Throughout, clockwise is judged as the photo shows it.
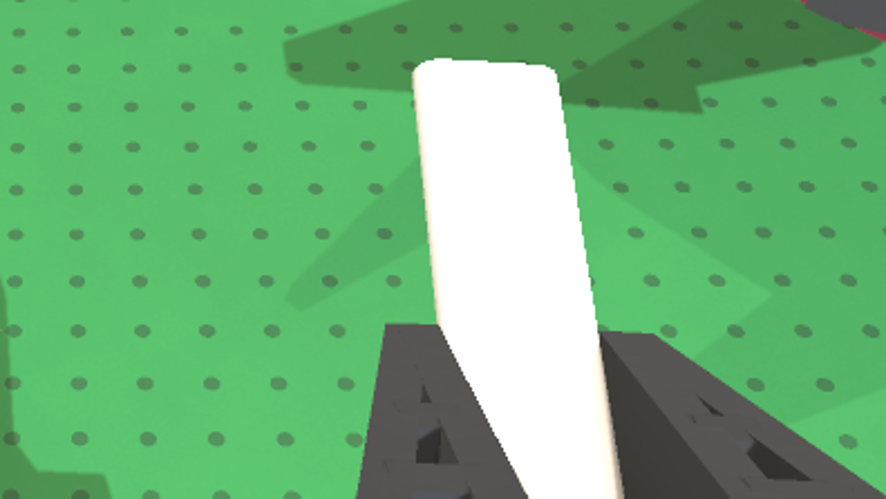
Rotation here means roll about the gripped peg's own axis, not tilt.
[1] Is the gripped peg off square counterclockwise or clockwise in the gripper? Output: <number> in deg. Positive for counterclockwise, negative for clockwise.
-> -4

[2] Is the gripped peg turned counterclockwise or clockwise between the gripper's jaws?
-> clockwise
